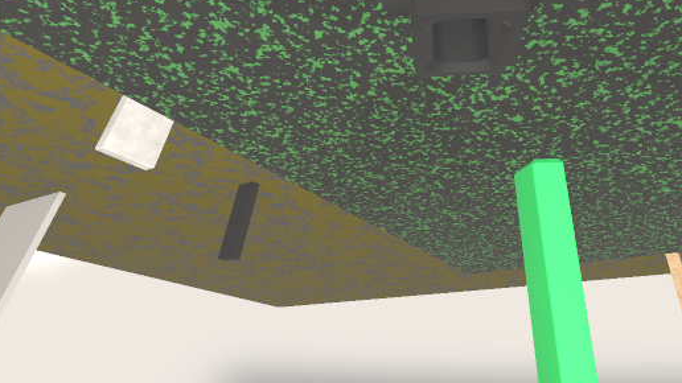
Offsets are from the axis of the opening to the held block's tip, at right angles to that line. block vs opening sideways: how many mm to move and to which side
12 mm, left
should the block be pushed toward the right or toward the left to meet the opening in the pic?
toward the left
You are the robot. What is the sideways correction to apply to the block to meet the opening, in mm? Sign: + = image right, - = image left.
-12 mm
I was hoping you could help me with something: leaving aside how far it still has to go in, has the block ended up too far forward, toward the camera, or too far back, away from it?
back
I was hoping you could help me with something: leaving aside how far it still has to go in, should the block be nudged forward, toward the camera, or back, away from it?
forward
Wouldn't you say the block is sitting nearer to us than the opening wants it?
No
